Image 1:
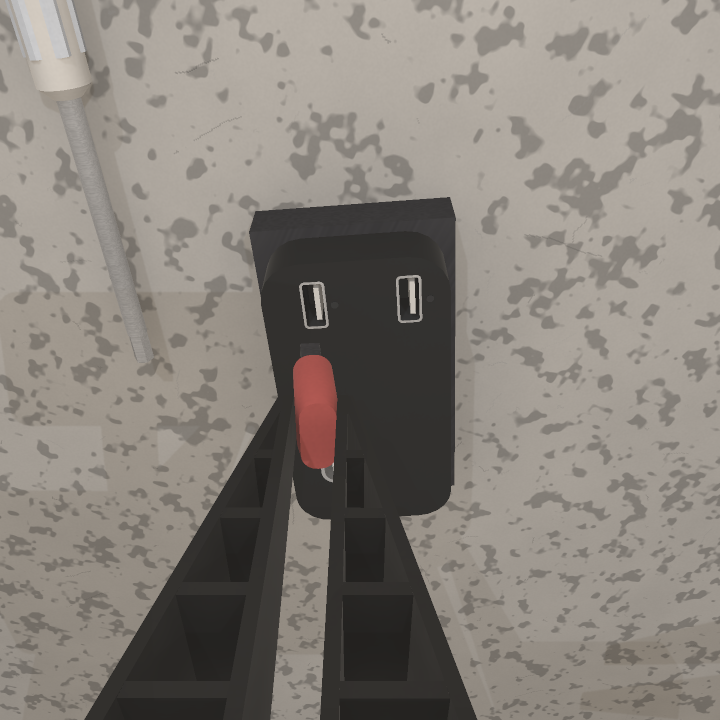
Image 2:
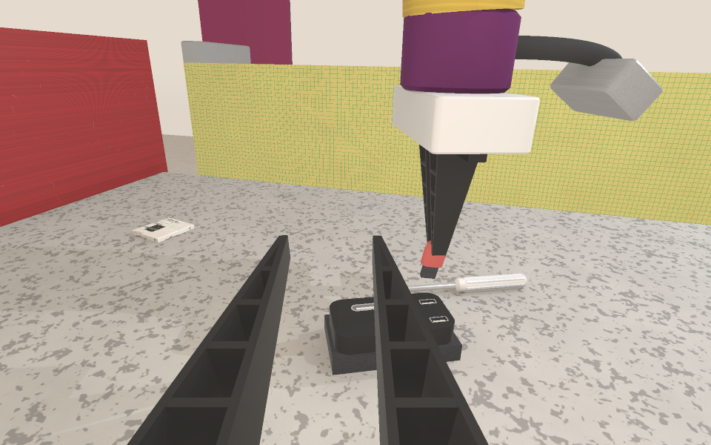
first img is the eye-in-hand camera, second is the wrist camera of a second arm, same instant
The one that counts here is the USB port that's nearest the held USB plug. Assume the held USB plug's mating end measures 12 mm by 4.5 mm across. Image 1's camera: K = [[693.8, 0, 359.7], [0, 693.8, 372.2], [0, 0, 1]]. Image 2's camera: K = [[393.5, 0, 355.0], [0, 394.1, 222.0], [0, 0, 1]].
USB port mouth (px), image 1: (314, 305)
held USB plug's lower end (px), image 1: (310, 365)
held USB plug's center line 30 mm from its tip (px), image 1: (318, 433)
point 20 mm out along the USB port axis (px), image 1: (309, 348)
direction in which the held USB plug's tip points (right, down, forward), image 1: [-0.11, -0.45, 0.88]
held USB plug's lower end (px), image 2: (427, 276)
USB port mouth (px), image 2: (427, 301)
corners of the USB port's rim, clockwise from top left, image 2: (419, 300), (433, 299), (436, 302), (421, 303)
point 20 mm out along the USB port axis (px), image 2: (429, 280)
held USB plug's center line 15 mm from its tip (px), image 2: (432, 261)
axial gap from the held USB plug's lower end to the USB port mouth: 24 mm
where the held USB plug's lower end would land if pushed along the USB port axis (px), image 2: (424, 301)
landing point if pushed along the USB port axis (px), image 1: (315, 314)
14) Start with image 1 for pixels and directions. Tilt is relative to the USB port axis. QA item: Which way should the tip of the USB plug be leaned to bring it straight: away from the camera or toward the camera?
The tip should be leaned 9° toward the camera.
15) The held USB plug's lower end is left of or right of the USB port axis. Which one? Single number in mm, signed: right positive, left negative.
1
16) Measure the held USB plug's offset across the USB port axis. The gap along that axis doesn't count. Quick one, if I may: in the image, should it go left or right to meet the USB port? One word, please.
left
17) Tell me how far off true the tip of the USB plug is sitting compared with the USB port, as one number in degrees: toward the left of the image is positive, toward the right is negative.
5°
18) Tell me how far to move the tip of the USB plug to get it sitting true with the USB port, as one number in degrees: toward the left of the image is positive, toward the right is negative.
-5°
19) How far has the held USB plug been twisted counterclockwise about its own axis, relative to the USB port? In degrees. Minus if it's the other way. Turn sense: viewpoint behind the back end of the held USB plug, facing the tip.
-4
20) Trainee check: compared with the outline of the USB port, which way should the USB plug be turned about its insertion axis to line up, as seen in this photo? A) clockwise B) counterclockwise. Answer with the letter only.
B
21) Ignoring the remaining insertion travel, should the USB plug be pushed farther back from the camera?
No.
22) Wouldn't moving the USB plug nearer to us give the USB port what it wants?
Yes
